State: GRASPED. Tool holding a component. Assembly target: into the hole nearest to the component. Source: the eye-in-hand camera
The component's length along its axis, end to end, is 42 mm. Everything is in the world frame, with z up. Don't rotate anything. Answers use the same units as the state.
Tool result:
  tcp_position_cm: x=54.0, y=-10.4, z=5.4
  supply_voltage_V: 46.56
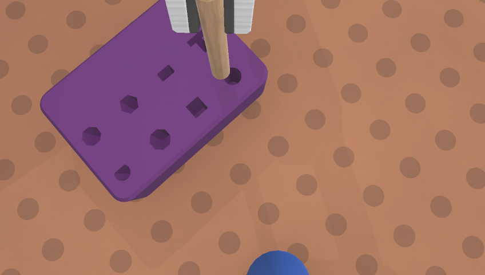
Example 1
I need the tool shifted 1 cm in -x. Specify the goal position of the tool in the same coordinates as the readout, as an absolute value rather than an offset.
x=53.0, y=-10.4, z=5.4
